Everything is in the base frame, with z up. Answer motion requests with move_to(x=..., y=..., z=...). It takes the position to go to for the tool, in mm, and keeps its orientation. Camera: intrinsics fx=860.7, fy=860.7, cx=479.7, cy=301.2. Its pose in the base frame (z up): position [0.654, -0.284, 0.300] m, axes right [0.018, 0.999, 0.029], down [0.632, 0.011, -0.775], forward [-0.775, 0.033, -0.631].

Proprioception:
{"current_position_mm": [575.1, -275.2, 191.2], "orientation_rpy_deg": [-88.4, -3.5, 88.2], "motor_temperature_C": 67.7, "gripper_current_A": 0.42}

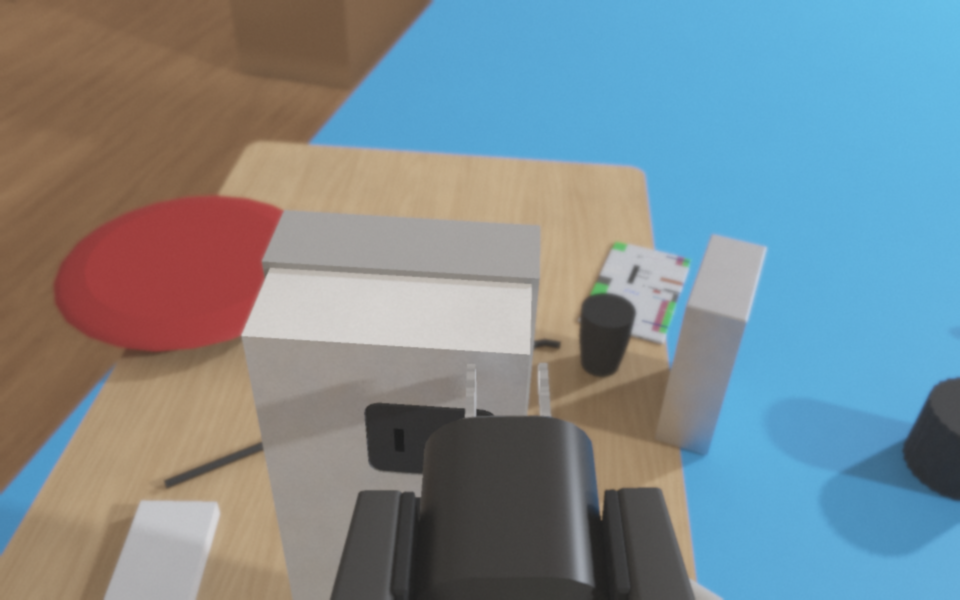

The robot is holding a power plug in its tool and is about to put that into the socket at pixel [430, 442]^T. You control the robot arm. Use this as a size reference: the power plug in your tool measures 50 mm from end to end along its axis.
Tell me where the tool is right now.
[575.1, -275.2, 191.2]

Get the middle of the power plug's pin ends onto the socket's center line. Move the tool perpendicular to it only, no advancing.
move_to(x=573.9, y=-289.4, z=168.4)
